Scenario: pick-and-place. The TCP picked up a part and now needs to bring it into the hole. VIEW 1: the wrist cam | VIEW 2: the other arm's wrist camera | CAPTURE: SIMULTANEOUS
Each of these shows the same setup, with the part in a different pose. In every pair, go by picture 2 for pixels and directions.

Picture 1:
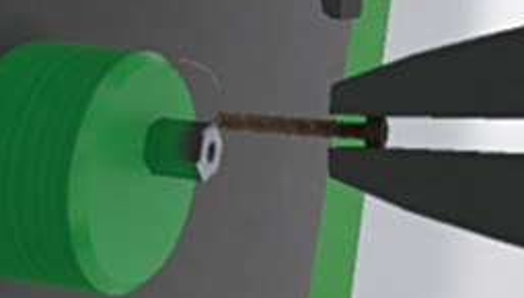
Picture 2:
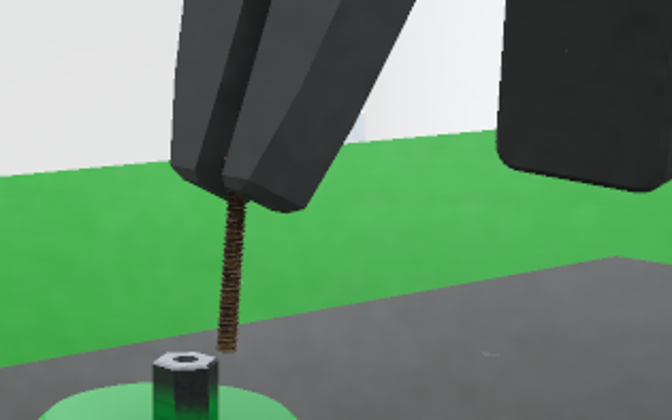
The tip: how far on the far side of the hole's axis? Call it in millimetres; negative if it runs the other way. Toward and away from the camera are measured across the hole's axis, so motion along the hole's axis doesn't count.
-1
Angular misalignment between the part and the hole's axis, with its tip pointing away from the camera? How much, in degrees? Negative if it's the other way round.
-2

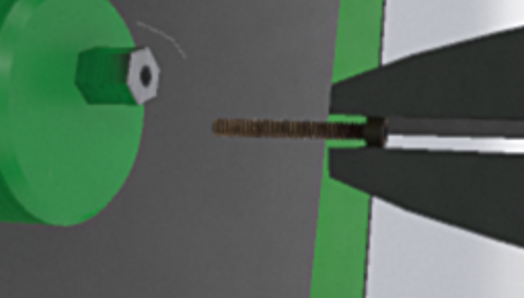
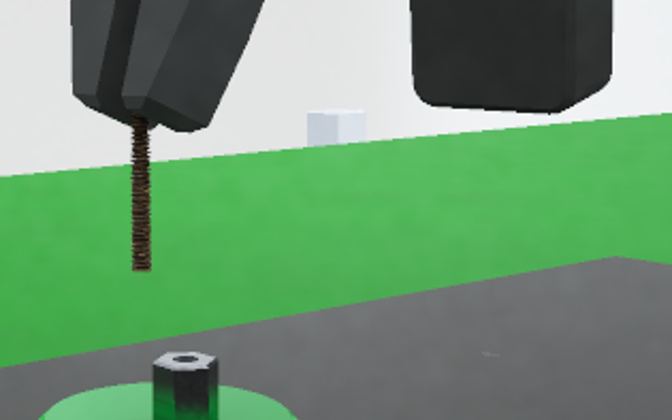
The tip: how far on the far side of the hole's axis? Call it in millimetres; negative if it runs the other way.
5
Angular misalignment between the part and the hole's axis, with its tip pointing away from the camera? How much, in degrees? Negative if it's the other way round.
0

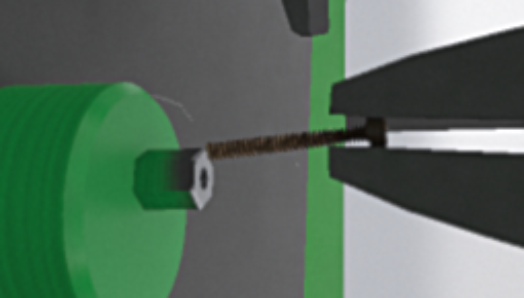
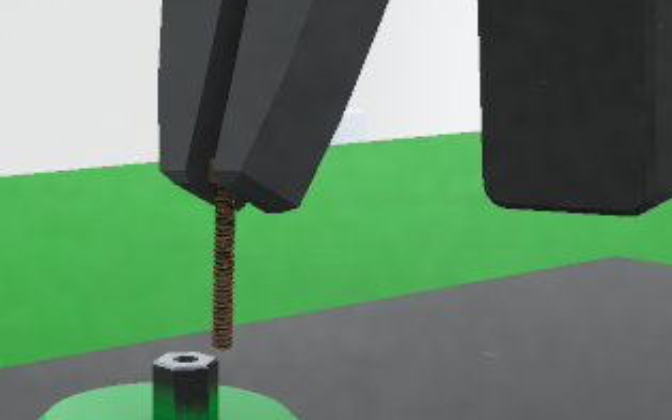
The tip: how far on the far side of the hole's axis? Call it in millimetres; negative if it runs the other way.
0
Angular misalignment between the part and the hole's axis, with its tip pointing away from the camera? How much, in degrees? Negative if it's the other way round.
8

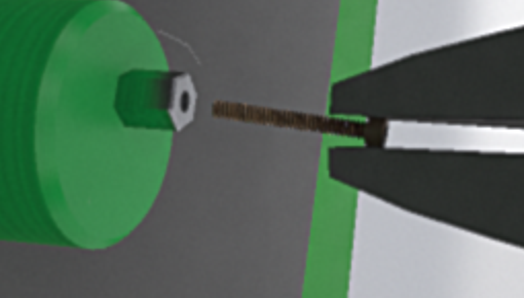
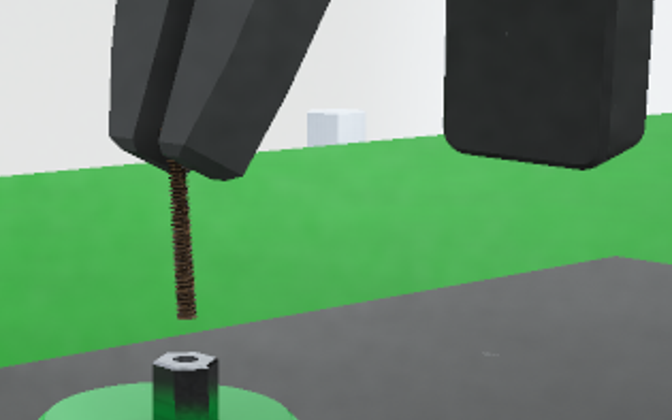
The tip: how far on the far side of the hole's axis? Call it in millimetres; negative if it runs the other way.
2
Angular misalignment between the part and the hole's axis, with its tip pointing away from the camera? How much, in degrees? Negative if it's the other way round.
-3

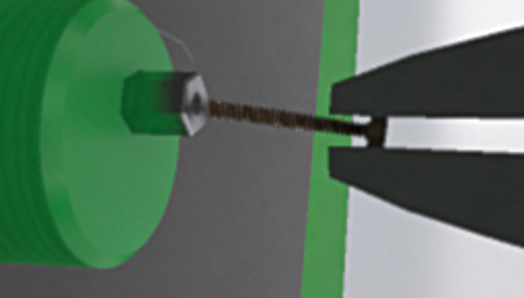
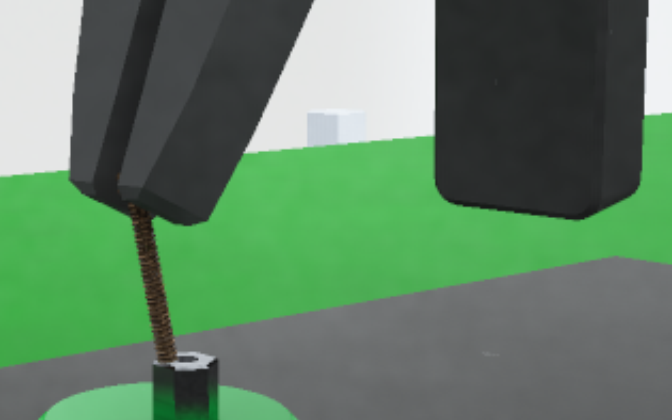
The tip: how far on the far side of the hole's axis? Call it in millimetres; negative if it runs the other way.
-2
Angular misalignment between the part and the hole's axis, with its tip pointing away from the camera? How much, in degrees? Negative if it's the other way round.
2
